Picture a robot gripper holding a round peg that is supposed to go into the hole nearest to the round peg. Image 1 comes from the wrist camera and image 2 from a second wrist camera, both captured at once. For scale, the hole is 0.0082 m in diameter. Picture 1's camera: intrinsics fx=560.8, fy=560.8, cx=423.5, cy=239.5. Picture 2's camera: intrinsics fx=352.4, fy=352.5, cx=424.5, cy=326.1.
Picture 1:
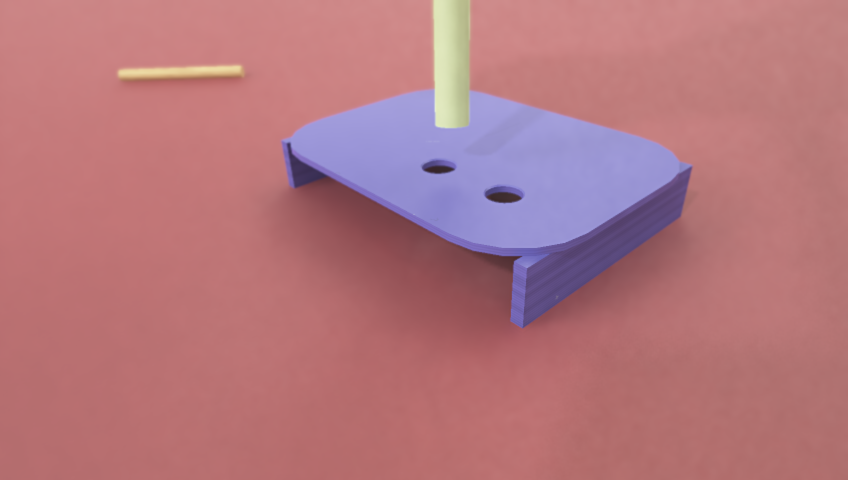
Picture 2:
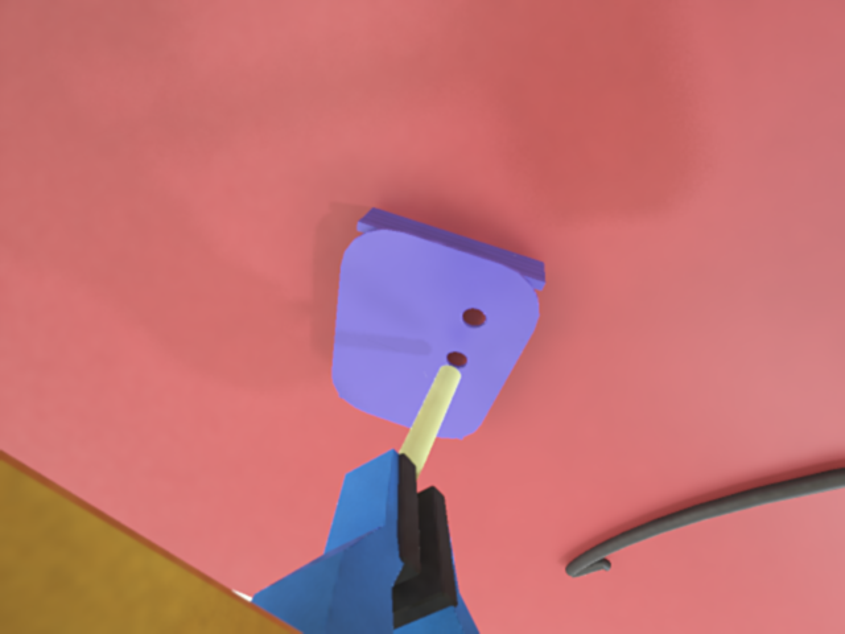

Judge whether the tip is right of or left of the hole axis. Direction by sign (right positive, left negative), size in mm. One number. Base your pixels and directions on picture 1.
3.2

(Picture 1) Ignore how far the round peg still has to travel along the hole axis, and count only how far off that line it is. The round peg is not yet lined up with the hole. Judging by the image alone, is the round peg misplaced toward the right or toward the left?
Toward the right

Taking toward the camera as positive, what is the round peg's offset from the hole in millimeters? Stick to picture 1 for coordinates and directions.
1.3 mm

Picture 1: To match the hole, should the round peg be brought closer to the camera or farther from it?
Farther

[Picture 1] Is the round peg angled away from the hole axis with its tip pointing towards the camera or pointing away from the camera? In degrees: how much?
towards, 10.2°
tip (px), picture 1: (452, 124)
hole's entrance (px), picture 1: (439, 165)
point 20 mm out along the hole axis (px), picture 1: (436, 81)
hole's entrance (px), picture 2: (456, 360)
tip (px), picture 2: (450, 373)
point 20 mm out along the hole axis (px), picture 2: (446, 401)
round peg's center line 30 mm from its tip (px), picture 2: (415, 449)
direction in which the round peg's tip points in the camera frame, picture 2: [0.37, -0.63, 0.68]
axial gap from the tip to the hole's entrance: 10.6 mm
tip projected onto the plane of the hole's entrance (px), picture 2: (455, 353)
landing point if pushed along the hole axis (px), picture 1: (452, 167)

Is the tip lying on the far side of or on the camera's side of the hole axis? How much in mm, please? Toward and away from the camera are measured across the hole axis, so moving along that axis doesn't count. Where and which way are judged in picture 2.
camera's side, 3.3 mm

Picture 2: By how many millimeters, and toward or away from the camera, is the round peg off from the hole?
3.3 mm toward the camera.
